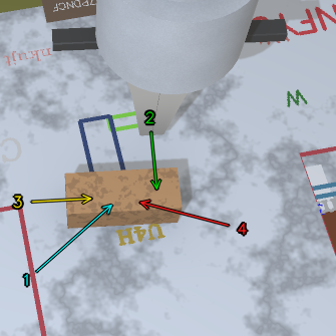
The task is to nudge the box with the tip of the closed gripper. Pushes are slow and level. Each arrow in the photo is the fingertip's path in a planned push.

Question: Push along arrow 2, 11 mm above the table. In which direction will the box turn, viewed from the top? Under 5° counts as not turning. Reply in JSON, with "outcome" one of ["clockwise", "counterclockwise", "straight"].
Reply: {"outcome": "clockwise"}
